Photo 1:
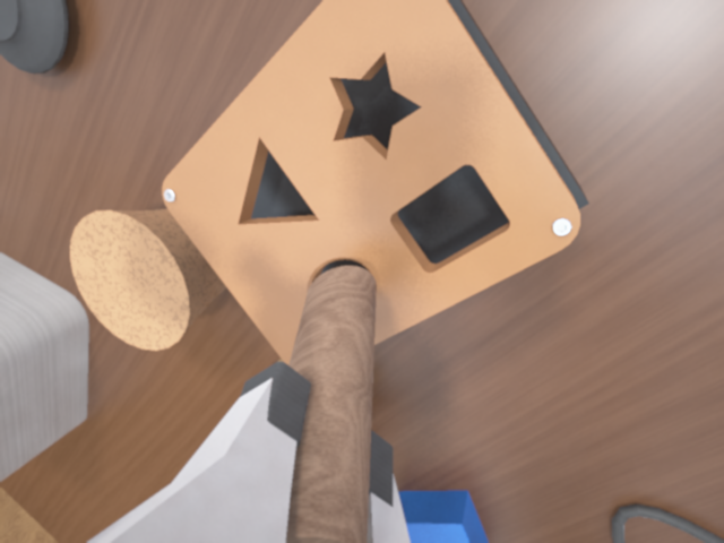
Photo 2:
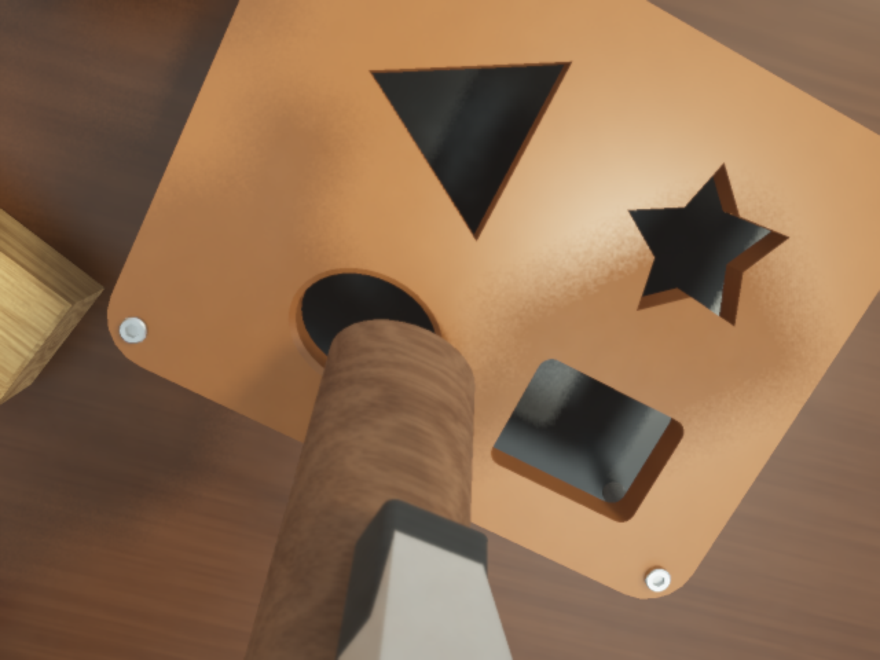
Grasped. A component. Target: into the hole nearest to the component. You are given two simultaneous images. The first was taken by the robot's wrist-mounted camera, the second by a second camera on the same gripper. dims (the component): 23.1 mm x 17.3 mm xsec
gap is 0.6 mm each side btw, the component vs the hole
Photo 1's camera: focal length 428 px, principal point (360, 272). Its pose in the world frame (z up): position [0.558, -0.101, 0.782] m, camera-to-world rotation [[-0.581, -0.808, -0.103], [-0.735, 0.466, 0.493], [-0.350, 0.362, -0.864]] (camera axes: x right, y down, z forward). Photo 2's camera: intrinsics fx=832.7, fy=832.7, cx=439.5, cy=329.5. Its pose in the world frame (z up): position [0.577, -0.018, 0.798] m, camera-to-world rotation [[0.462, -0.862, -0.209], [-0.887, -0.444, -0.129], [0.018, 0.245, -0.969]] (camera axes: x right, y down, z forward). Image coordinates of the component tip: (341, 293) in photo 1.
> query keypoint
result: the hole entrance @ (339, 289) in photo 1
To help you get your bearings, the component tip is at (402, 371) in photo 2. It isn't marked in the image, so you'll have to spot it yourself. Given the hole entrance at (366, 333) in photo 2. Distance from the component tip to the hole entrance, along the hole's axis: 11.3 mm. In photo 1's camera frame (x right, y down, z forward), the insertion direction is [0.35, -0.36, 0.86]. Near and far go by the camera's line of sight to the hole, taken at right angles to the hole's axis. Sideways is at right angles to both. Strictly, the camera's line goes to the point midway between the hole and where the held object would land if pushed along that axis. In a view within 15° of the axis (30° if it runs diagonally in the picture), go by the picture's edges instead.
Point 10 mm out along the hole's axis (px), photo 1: (327, 302)
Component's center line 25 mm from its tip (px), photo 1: (331, 355)
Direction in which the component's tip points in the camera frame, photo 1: [0.05, -0.57, 0.82]
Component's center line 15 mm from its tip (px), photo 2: (392, 438)
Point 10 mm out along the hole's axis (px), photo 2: (361, 350)
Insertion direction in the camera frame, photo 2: [-0.02, -0.24, 0.97]
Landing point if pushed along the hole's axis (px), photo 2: (404, 351)
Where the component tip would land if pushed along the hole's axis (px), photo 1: (354, 279)
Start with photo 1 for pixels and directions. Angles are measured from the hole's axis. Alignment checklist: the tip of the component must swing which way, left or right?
right
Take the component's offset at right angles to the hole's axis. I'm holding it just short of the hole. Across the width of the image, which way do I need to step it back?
To the left.
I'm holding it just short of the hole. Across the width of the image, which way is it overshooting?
To the right.
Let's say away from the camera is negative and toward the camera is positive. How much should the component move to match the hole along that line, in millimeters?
-6.8 mm
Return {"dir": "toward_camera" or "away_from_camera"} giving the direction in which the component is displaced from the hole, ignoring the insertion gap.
{"dir": "toward_camera"}
